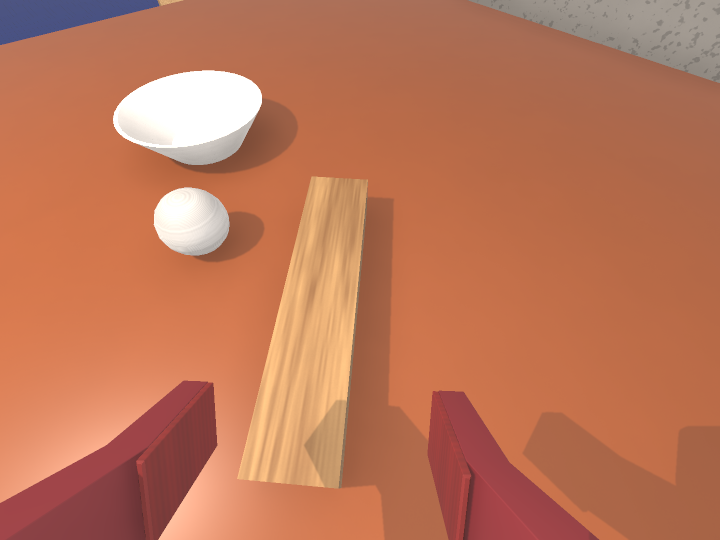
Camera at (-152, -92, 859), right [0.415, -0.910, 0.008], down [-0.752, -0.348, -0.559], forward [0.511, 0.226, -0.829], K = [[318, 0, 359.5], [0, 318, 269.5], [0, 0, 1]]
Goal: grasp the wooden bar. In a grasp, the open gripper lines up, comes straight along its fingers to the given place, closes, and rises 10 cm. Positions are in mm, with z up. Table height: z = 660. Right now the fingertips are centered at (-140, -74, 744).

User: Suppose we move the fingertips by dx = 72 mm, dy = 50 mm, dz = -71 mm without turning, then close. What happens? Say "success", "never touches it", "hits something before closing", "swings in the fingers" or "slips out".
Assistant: success

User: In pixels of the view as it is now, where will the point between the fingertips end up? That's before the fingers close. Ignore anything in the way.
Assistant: (316, 296)

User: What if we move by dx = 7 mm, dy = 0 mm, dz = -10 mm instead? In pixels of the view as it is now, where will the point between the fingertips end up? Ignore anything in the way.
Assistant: (334, 403)

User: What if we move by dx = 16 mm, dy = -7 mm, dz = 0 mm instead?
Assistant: (361, 383)
